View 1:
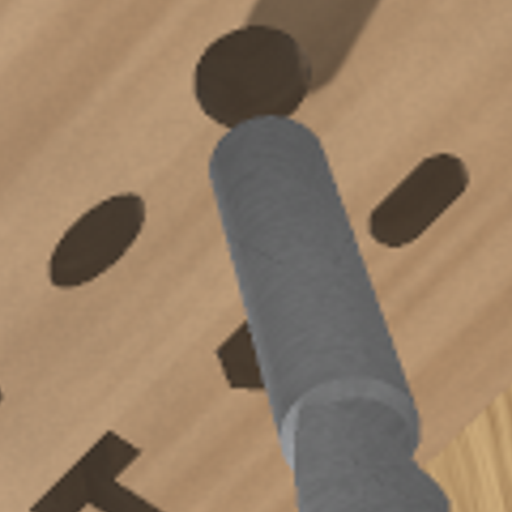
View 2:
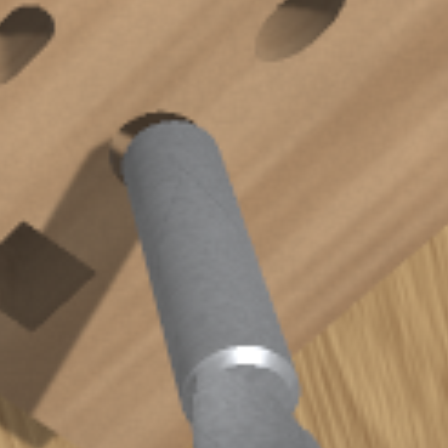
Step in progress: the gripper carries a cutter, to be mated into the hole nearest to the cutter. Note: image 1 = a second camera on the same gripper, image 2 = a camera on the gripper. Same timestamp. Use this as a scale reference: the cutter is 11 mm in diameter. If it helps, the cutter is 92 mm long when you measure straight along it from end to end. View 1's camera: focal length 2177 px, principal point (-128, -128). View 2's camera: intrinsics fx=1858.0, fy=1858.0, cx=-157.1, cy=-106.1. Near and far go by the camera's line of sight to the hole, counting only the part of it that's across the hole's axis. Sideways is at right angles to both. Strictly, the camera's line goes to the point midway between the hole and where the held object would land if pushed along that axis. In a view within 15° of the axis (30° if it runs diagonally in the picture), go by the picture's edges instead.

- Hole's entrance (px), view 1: (252, 78)
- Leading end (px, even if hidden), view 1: (265, 160)
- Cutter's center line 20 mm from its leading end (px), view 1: (303, 282)
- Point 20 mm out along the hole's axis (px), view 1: (296, 185)
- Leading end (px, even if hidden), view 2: (169, 158)
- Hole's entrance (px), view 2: (158, 153)
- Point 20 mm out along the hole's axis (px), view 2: (181, 258)
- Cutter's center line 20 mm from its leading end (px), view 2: (201, 264)
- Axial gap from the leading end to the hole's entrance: 8 mm
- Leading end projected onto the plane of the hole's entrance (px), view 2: (161, 120)
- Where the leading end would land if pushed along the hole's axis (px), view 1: (249, 120)
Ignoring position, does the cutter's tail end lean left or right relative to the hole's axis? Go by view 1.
Left
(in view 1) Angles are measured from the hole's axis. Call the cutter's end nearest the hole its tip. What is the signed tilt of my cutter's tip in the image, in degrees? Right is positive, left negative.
2°
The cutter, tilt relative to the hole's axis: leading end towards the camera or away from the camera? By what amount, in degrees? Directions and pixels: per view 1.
1° towards
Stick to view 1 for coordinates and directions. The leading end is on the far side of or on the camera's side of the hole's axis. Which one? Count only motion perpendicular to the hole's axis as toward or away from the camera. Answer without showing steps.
Far side
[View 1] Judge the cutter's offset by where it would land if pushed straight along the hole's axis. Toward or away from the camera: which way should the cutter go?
Toward the camera
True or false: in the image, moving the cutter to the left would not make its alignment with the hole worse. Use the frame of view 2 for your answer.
True
